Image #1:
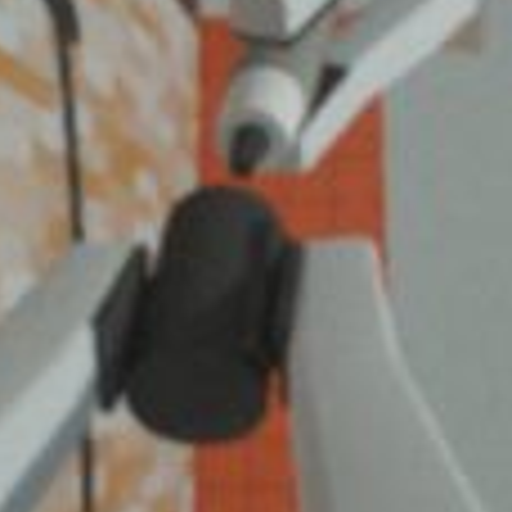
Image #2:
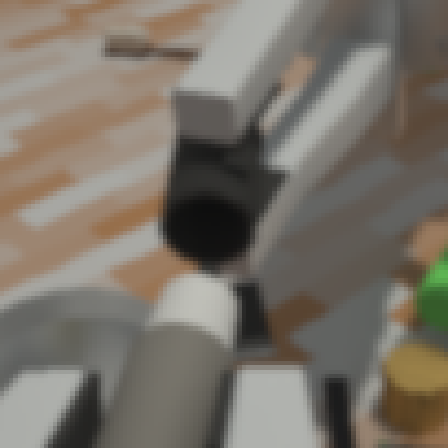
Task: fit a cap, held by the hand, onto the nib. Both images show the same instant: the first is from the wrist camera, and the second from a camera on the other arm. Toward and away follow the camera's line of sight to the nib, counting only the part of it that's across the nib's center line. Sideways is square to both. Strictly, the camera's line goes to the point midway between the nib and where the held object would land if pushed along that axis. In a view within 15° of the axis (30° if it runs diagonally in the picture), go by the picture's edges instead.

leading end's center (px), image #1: [225, 230]
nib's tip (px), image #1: [241, 169]
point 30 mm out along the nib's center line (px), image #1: [193, 298]
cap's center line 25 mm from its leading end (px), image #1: [202, 368]
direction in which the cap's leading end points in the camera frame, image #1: [-0.01, -0.56, 0.83]
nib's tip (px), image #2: [208, 273]
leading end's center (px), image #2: [208, 230]
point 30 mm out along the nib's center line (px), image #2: [237, 179]
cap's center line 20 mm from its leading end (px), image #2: [216, 164]
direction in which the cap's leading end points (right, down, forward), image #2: [0.01, 0.63, -0.78]
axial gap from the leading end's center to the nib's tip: 12.5 mm
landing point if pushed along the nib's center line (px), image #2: [194, 272]
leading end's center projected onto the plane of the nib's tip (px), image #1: [242, 182]
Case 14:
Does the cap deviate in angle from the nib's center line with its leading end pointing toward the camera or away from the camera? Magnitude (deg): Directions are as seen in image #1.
toward, 3.0°
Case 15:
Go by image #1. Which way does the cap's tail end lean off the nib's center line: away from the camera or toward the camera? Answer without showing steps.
away
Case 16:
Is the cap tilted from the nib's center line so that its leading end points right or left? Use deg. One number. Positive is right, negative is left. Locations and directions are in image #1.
-6.7
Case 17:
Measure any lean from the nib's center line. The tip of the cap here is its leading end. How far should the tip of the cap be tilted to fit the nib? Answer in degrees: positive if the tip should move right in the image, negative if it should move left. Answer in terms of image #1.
+6.7°
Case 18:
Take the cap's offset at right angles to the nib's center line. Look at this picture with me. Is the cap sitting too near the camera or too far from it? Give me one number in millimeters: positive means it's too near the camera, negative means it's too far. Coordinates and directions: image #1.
-2.2 mm
